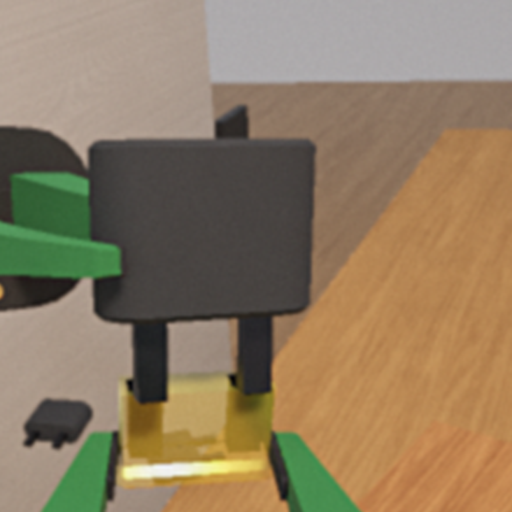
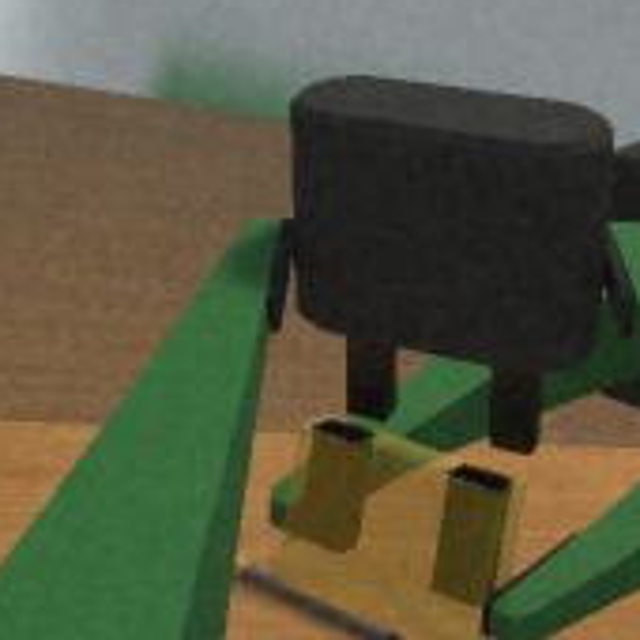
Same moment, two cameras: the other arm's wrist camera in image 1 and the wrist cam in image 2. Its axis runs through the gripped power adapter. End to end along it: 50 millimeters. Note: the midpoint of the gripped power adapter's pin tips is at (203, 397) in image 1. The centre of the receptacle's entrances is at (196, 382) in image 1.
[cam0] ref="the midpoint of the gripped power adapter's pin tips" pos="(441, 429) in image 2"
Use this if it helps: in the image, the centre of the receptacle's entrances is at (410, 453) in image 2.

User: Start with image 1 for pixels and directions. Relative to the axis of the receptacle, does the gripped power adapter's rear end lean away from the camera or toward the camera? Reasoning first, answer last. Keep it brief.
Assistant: If it were straight, the gripped power adapter would be seen about 59° from end-on
It's seen about 75° from end-on
Its rear end leans 75 - 59 = 16° away from the camera, so its tip points toward the camera
Final answer: Away
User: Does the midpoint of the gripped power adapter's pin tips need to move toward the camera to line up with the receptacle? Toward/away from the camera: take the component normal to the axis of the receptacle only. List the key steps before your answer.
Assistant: Image 1: tip at (203, 397), receptacle at (196, 382)
Image 2: tip at (441, 429), receptacle at (410, 453)
Let g be the gap along the axis, d the offset away from image 1's camera, and s the offset to the right in image 1
s ≈ 1.5 mm
In image 1 it looks -3.0 mm out along the axis: 0.87 g + 0.5 d = -3.0
In image 2 it looks 4.0 mm out along the axis: 0.94 g - 0.27 d + 0.2 s = 4.0
Solving: g = 1.5 mm, d = -8.6 mm
Final answer: No
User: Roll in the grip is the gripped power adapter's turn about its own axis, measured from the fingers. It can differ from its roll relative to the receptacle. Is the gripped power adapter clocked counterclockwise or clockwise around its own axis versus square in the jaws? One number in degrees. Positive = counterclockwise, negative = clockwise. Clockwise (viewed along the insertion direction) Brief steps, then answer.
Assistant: Across its tip, its midline runs from (135, 403) to (268, 391)
Square in the fingers, that would run from (147, 409) to (254, 385)
So it's rolled about 22° clockwise
Final answer: -22
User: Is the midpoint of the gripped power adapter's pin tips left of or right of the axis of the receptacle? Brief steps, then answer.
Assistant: Tip at (203, 397), receptacle at (196, 382)
Gap along the axis ≈ 1.4 mm
Pushed straight in, it lands at (203, 403)
Its miss has a component of 7.3 px right
Scale that way ≈ 4.81 px/mm
Offset = 7.3 / 4.81 = 1.5 mm
Final answer: Right
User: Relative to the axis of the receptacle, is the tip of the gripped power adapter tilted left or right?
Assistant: Right
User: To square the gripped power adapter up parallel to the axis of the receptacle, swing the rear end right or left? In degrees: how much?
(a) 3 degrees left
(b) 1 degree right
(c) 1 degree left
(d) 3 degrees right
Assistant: d
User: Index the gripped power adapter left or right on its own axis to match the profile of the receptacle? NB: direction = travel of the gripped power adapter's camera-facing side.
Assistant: Left
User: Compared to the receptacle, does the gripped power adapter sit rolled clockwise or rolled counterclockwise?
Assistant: Counterclockwise
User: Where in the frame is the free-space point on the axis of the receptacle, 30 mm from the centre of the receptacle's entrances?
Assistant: (203, 247)
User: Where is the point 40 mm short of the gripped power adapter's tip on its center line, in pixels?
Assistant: (203, 193)
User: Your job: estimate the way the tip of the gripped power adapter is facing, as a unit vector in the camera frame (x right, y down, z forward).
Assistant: [0.01, 0.96, 0.28]
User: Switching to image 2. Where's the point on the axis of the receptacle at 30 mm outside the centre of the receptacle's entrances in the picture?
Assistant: (443, 244)
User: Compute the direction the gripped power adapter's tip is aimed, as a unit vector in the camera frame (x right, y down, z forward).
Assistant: [0.00, 0.92, 0.39]
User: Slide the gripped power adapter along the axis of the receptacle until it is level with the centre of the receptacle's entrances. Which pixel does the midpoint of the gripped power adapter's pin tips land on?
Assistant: (439, 439)
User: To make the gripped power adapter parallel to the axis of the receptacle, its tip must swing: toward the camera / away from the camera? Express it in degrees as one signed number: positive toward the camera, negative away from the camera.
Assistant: 14
